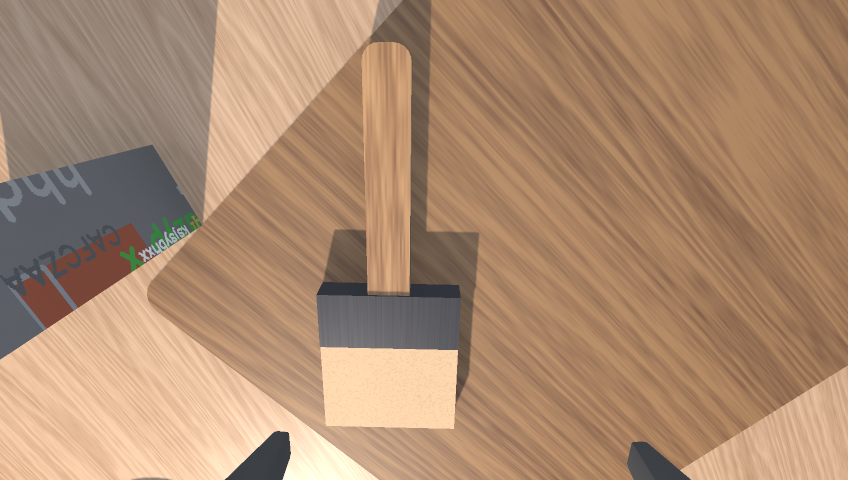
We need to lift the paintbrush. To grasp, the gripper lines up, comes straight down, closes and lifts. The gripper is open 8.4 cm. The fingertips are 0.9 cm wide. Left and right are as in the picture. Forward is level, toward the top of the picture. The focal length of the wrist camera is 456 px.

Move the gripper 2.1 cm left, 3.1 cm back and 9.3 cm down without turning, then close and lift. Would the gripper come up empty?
No.

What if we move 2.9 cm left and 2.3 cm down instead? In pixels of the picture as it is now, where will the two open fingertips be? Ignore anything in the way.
(213, 384) and (498, 392)

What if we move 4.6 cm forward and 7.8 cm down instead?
(337, 187) and (562, 194)

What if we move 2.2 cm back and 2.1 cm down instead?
(316, 447) and (589, 455)

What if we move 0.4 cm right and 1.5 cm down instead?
(319, 402) and (621, 411)

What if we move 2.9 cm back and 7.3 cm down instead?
(347, 366) and (546, 372)
